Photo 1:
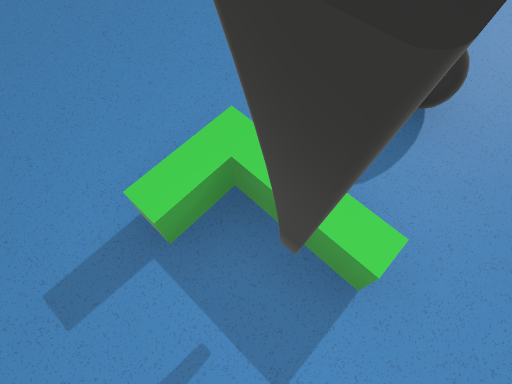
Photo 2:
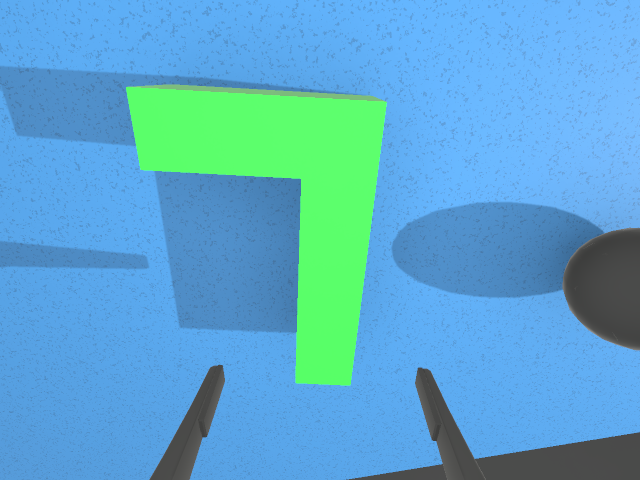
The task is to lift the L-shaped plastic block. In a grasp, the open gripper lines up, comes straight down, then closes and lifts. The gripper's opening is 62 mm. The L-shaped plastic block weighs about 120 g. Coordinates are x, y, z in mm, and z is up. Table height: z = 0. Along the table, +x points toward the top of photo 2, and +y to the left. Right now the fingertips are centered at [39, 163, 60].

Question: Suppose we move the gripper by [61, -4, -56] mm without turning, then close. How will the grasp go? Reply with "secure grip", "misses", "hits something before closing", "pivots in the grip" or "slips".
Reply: hits something before closing
